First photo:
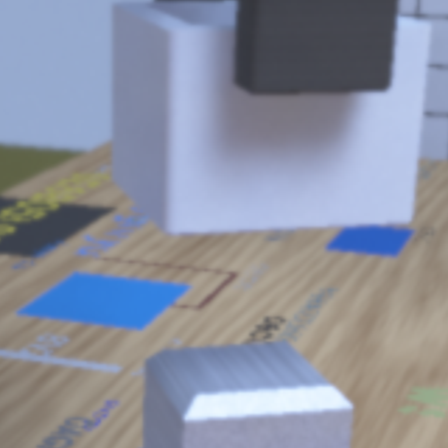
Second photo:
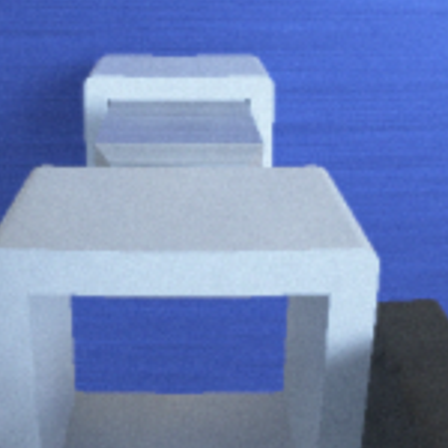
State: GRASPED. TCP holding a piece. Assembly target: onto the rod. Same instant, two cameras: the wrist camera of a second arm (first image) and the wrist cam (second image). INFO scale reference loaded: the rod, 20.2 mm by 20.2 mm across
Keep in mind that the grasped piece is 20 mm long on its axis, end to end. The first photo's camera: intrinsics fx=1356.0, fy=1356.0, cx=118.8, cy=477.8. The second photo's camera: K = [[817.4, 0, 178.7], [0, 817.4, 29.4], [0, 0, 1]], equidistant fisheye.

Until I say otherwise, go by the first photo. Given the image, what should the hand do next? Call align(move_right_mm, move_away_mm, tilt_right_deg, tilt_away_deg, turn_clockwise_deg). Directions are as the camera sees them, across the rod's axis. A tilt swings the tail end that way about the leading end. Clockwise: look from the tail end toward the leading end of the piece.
align(0.1, 0.0, 0, 0, 0)
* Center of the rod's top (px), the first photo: [245, 367]
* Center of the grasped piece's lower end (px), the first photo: [252, 200]
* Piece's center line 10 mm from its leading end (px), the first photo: [257, 111]
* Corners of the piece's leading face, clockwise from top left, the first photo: [109, 179], [326, 170], [415, 224], [163, 236]
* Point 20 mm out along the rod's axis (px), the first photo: [253, 202]
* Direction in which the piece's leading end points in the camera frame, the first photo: [-0.01, 0.91, 0.42]
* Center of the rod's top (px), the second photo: [179, 228]
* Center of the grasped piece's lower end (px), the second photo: [179, 302]
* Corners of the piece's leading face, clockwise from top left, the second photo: [29, 165], [329, 165], [313, 416], [45, 416]
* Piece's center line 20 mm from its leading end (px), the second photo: [179, 418]
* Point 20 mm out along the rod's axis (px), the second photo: [179, 301]
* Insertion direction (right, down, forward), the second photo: [0.00, -0.12, 0.99]
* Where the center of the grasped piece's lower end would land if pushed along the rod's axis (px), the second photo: [179, 229]
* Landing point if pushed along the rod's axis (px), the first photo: [244, 367]
